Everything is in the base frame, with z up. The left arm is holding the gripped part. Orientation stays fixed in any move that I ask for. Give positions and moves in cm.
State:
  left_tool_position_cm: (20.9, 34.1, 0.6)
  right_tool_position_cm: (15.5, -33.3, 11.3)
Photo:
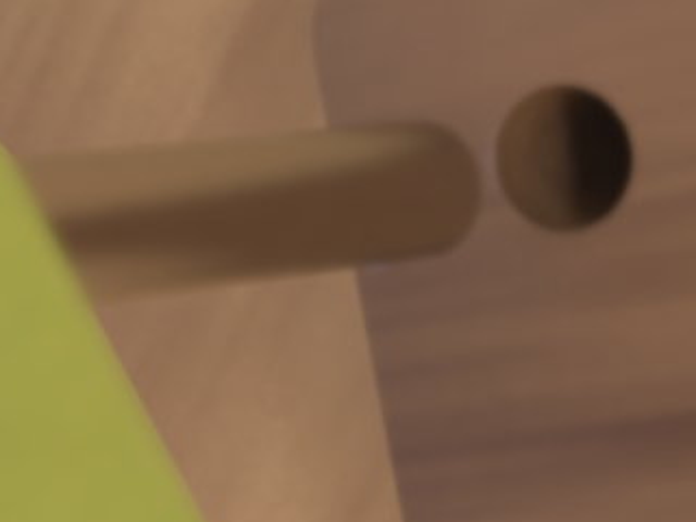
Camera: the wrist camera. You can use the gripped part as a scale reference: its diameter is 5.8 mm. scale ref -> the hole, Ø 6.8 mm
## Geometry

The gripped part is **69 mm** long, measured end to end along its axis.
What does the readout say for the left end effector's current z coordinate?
0.6 cm
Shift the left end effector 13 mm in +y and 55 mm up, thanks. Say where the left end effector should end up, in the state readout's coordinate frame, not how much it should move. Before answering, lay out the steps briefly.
Now at (20.9, 34.1, 0.6)
Move by (0.0, 1.3, 5.5)
x: 20.9 + 0.0 = 20.9
y: 34.1 + 1.3 = 35.4
z: 0.6 + 5.5 = 6.1
Answer: (20.9, 35.4, 6.1)
